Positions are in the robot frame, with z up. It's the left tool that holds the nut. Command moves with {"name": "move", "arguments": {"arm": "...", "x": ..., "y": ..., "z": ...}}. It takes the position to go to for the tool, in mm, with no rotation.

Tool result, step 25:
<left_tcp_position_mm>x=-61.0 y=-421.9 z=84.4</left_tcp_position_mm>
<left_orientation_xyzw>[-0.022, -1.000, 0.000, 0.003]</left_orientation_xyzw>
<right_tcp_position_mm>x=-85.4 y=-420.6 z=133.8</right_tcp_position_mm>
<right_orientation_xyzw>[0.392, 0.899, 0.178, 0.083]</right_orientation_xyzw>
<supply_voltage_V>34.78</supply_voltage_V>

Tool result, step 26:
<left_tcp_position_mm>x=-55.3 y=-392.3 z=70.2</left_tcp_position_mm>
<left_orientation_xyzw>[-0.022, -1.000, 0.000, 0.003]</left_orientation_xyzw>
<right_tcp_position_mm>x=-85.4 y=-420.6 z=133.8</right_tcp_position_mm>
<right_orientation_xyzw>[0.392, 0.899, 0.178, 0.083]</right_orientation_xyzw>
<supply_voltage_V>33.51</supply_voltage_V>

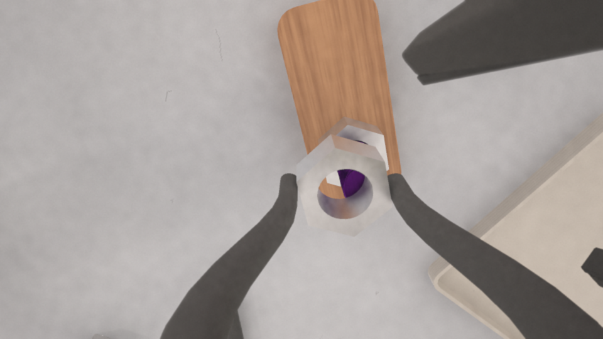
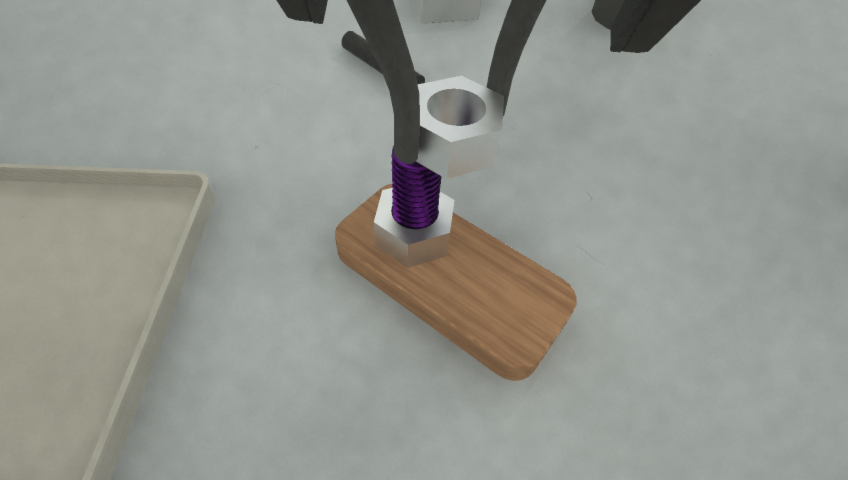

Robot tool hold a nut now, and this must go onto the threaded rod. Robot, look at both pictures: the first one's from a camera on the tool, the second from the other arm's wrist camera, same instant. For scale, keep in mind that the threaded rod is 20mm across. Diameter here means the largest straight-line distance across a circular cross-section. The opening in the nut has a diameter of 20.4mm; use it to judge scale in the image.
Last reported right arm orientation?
[0.392, 0.899, 0.178, 0.083]
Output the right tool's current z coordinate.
133.8
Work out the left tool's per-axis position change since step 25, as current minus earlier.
x=5.7 y=29.6 z=-14.2
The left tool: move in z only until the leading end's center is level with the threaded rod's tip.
{"name": "move", "arguments": {"arm": "left", "x": -55.3, "y": -392.3, "z": 68.8}}
